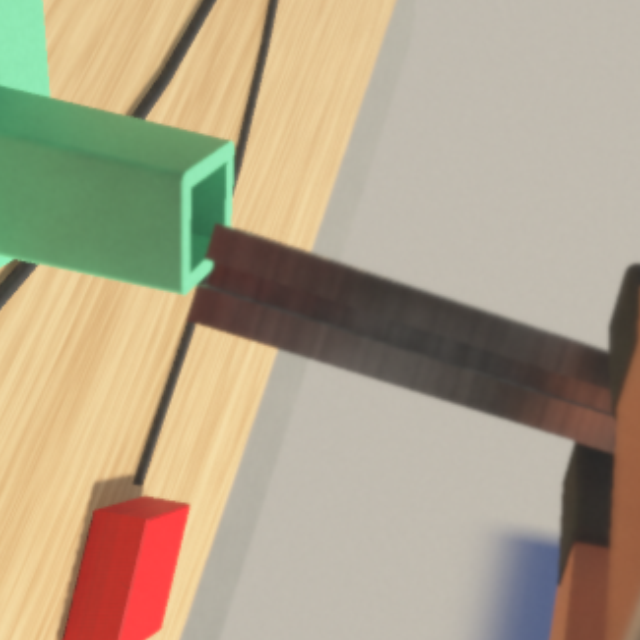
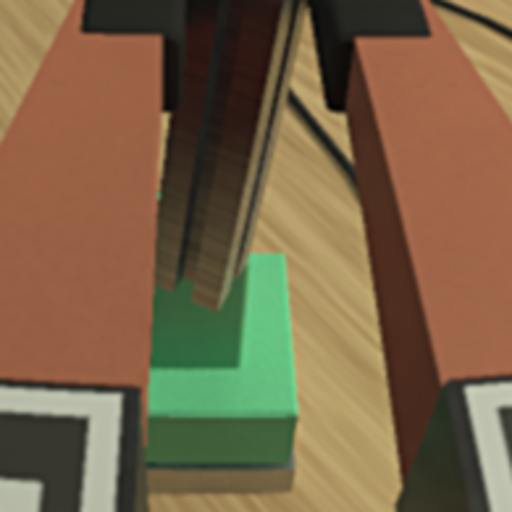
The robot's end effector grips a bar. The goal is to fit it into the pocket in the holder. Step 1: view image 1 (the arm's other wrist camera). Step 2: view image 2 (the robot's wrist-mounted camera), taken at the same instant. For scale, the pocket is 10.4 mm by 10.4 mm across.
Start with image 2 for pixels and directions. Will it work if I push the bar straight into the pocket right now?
Not yet. Swing the bar's tail end 6° left, pivoting on its tip. Twist it 25° counterclockwise, as seen from its tail end. Move the bar 13.6 mm away from the camera. Then guide it straight in.
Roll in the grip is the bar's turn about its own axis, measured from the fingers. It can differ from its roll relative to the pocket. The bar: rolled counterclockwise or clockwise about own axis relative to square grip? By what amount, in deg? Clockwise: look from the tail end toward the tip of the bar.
Clockwise, 25°
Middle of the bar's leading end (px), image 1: [217, 272]
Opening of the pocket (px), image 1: [208, 216]
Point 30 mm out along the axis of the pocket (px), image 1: [463, 274]
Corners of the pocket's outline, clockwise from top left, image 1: [190, 187], [227, 161], [224, 241], [190, 274]
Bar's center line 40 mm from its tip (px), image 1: [582, 390]
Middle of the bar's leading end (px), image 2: [198, 271]
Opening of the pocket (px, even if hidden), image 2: [199, 227]
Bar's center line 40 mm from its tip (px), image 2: [243, 31]
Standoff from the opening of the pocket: 6.1 mm
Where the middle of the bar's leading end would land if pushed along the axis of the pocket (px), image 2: [198, 298]
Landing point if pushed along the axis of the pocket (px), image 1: [156, 259]
